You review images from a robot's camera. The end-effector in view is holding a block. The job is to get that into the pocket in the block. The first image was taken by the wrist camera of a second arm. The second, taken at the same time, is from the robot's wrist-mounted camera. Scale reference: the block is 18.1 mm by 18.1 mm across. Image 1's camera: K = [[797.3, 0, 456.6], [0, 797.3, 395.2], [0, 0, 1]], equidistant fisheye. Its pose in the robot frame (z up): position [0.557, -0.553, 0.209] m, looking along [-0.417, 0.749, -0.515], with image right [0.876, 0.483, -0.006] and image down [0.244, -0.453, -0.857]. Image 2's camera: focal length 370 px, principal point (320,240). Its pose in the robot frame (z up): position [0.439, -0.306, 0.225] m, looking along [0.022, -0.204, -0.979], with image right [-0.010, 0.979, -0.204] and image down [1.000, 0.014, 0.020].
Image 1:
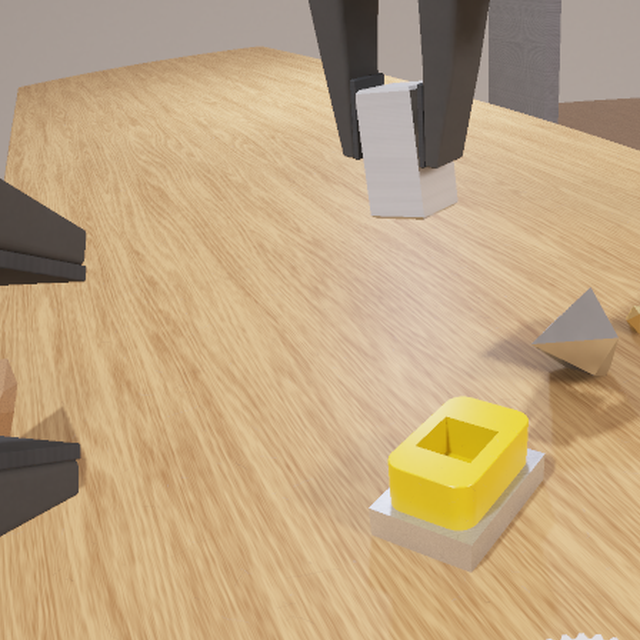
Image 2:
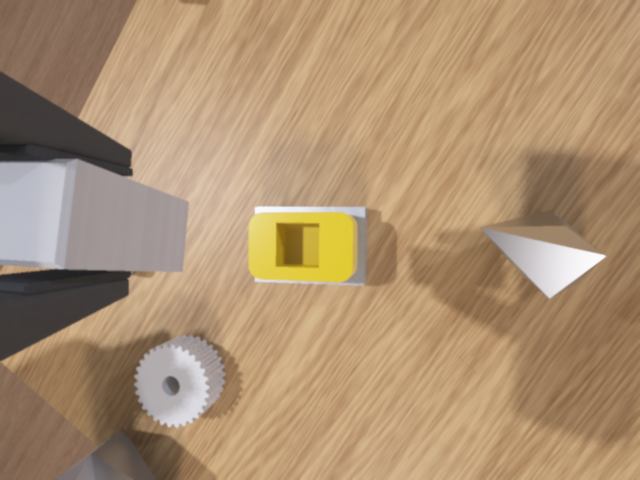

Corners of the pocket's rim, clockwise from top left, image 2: (275,222), (319,222), (318,268), (275,266)
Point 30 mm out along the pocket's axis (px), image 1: (457,362)
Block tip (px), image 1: (415,211)
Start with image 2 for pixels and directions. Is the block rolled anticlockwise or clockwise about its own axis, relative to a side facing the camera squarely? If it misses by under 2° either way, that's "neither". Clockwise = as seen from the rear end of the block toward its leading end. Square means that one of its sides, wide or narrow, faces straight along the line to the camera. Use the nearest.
Anticlockwise
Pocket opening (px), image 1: (457,438)
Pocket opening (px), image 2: (297,245)
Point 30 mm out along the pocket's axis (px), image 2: (277,247)
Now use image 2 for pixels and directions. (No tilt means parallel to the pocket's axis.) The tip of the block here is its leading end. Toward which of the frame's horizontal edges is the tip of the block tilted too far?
Toward the bottom edge
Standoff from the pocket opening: 85.2 mm
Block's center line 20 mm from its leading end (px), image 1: (407,143)
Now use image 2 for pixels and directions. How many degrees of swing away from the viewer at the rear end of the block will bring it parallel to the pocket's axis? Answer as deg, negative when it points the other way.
2
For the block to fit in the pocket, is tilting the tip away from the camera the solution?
No
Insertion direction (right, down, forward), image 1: [0.01, 0.86, 0.51]
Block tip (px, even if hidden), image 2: (156,235)
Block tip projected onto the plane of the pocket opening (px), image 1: (423,456)
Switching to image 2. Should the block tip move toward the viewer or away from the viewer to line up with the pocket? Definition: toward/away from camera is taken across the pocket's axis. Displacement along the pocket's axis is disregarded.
Toward
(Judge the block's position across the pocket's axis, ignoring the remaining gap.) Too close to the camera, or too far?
Too far.
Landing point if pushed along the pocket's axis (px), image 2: (267,234)
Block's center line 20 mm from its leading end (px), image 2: (97,225)
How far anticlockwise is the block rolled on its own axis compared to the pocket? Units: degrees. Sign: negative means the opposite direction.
-1
